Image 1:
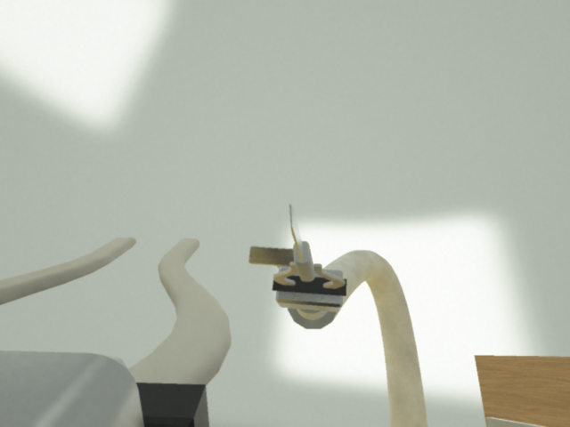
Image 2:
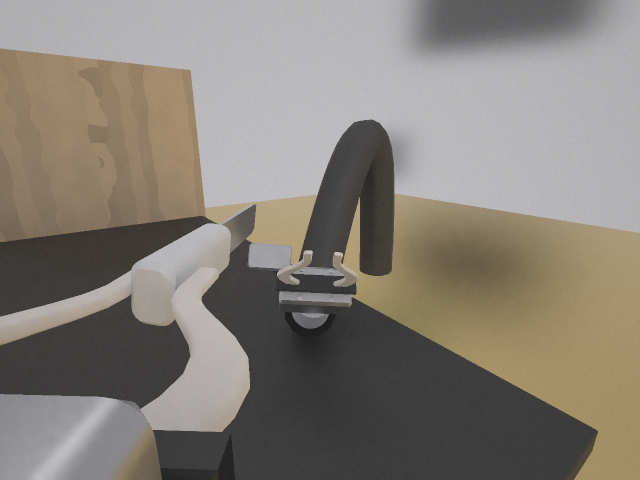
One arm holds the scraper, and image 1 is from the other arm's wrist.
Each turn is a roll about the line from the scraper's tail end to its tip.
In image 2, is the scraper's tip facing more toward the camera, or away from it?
Away
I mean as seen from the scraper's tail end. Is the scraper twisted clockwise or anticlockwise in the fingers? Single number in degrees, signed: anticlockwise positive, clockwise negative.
-8.3
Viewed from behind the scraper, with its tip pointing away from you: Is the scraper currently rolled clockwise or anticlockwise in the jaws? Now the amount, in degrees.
Clockwise, 8.3°
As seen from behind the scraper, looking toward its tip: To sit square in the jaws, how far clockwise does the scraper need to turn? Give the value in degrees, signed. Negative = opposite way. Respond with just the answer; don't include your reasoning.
-8.3
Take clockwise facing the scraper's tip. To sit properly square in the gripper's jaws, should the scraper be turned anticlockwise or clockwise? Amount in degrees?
Clockwise, 8.3°
